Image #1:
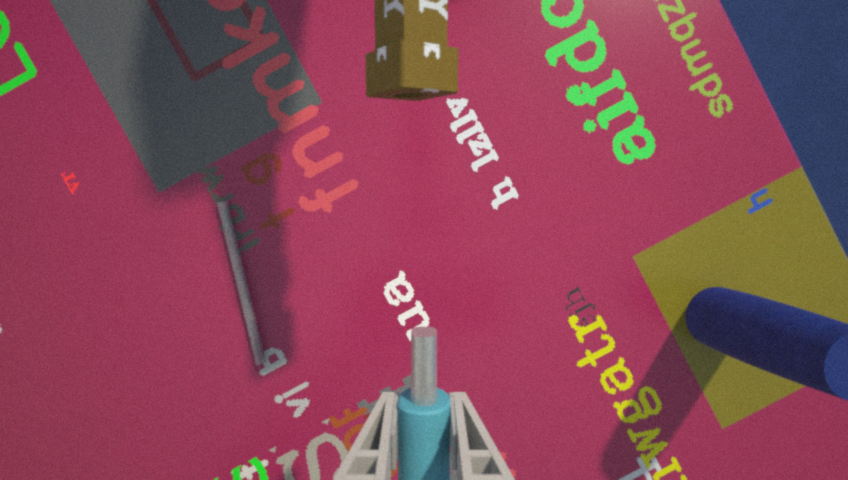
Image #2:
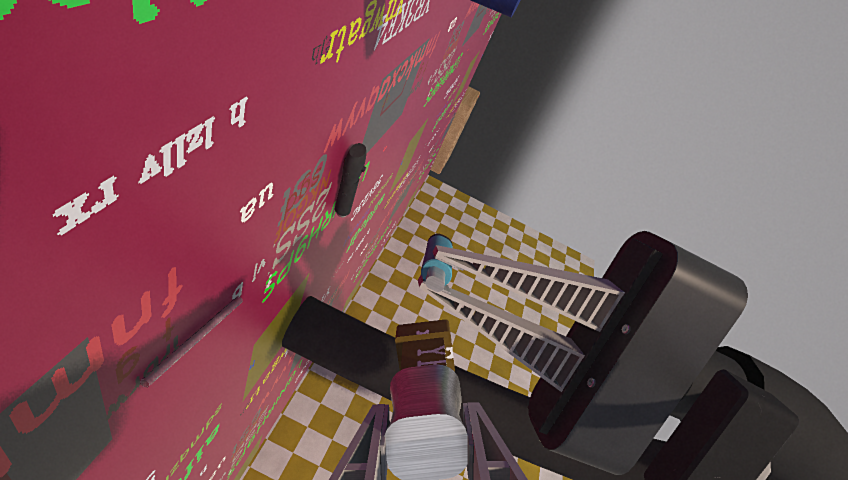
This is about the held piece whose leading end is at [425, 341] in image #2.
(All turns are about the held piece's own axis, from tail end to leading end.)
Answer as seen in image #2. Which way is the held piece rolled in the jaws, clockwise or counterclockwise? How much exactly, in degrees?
Counterclockwise, 6°

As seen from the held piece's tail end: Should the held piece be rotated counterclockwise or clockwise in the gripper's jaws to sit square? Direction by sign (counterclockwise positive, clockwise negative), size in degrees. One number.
-6
